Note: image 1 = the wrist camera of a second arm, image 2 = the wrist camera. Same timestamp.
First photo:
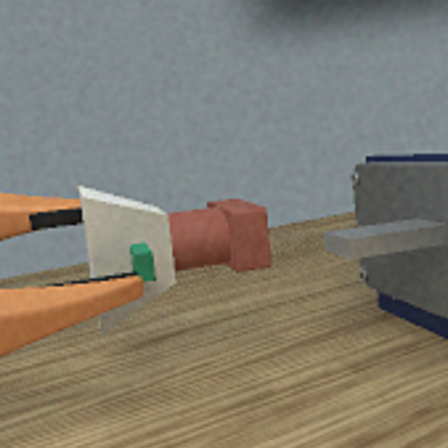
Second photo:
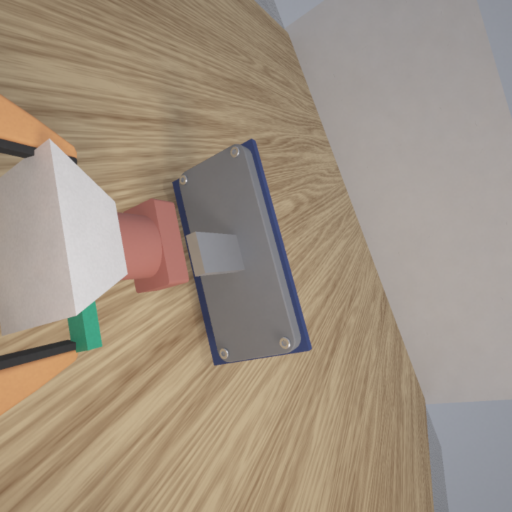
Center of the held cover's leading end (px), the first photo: (253, 230)
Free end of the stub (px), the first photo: (336, 245)
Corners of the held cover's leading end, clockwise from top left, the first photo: (237, 197), (266, 207), (272, 268), (242, 250)
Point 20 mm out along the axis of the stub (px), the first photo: (274, 254)
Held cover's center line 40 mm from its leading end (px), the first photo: (116, 250)
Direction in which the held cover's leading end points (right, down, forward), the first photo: [0.95, -0.13, 0.28]
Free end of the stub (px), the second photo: (195, 254)
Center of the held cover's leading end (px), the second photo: (165, 246)
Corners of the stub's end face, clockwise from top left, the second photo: (185, 235), (195, 231), (205, 273), (195, 276)
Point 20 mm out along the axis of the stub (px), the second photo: (162, 254)
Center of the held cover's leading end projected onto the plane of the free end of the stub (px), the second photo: (208, 247)
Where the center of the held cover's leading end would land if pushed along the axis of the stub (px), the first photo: (333, 219)
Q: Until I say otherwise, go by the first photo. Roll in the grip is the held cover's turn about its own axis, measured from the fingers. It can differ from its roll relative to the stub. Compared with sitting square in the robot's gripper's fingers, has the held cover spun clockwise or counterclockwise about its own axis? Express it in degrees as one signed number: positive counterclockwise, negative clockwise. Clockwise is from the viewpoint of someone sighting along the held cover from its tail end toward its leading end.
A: 14
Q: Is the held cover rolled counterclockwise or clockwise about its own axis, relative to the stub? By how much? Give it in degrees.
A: Clockwise, 2 deg
